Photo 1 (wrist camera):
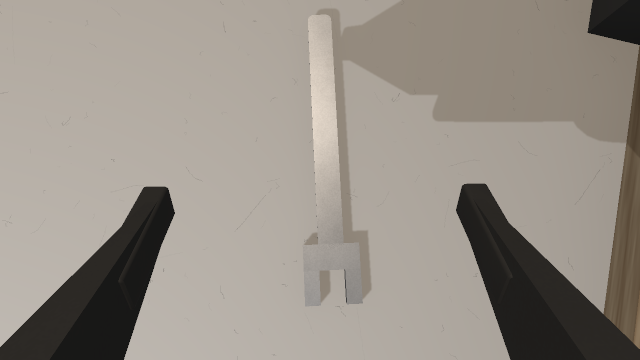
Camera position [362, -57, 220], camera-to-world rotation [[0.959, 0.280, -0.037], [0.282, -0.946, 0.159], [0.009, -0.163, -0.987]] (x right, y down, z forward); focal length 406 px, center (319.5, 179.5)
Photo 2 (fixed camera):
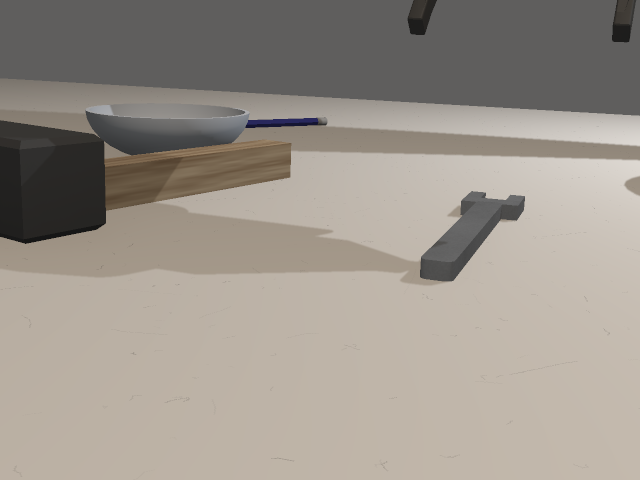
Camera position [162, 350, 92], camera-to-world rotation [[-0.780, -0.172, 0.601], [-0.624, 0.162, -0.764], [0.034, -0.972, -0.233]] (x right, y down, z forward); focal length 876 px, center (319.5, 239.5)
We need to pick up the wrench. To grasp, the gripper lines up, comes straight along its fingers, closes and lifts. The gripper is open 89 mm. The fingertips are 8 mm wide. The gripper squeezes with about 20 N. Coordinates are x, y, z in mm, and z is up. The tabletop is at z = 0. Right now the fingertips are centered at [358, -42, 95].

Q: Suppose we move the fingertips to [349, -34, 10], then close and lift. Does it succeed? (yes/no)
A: yes
